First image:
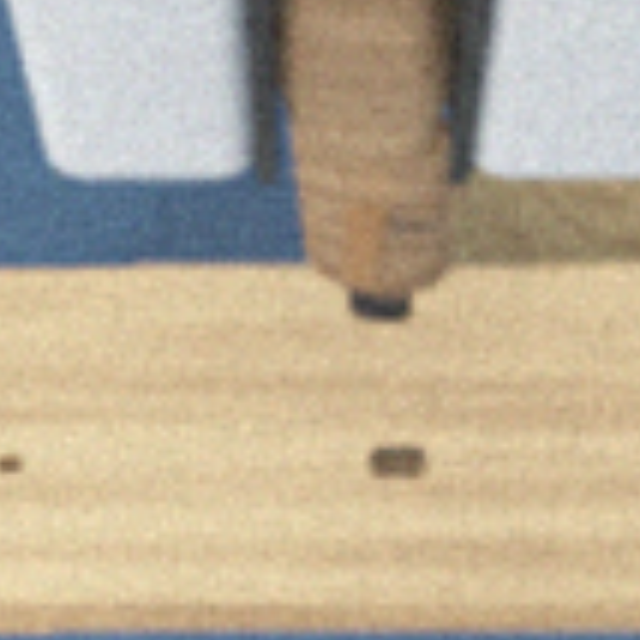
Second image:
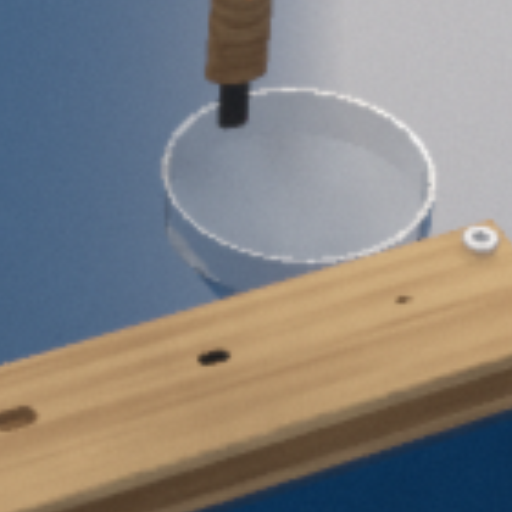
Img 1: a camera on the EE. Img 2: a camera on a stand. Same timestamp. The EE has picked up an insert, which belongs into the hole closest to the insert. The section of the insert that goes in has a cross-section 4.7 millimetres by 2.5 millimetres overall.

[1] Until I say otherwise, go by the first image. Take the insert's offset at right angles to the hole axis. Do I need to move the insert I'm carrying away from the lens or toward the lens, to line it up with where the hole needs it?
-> I need to move it away from the lens.
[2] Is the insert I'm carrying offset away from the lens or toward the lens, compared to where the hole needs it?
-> It's offset toward the lens.
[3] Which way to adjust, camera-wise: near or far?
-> Far.
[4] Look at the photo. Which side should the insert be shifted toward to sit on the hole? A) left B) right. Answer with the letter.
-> B
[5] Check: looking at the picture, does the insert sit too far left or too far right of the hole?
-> Too far left
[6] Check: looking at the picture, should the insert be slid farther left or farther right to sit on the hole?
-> Farther right
